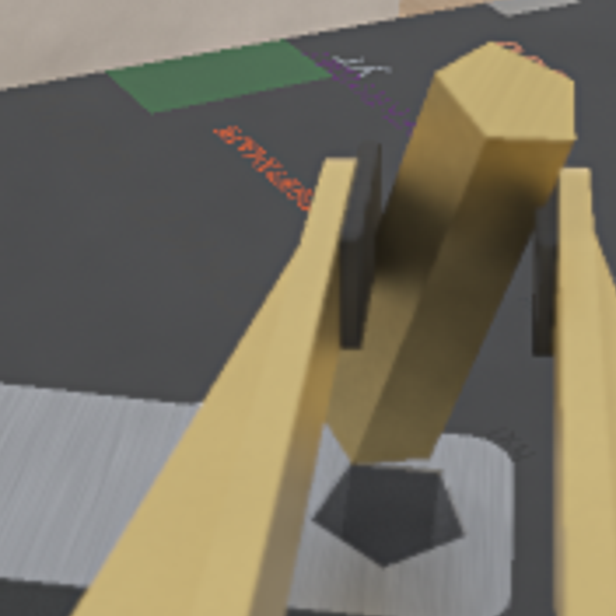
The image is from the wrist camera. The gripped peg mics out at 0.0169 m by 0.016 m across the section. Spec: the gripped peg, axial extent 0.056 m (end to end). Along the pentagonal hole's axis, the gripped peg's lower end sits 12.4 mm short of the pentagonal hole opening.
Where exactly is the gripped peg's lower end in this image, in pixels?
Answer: (378, 415)

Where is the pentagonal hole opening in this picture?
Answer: (390, 508)

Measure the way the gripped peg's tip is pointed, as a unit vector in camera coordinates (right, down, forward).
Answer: [-0.33, 0.78, 0.53]

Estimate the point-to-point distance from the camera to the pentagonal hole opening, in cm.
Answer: 21.7 cm

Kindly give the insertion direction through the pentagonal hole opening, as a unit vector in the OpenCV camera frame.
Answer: [-0.15, 0.92, 0.36]

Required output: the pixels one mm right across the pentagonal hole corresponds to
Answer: 7.7

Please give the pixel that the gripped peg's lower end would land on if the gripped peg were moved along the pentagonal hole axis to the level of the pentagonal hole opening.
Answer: (369, 492)

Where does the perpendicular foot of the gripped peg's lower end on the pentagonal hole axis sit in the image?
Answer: (401, 430)

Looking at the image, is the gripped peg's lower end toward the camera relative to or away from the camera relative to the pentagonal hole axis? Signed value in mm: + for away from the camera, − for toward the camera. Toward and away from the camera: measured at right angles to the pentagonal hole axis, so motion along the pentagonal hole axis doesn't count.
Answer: +2.6

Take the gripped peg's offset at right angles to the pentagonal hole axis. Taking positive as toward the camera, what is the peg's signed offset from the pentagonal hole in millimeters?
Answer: -2.6 mm

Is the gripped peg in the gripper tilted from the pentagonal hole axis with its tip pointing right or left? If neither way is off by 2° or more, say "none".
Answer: Left

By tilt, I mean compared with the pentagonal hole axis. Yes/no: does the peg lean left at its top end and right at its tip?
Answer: no

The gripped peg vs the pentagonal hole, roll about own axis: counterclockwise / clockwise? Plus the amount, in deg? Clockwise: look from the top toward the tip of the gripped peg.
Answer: Clockwise, 15°

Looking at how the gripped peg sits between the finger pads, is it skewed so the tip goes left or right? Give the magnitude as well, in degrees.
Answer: Left, 16°

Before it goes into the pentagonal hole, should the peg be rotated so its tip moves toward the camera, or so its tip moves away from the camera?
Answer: It should be rotated so its tip moves toward the camera.

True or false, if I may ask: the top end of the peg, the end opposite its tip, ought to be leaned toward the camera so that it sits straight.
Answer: False
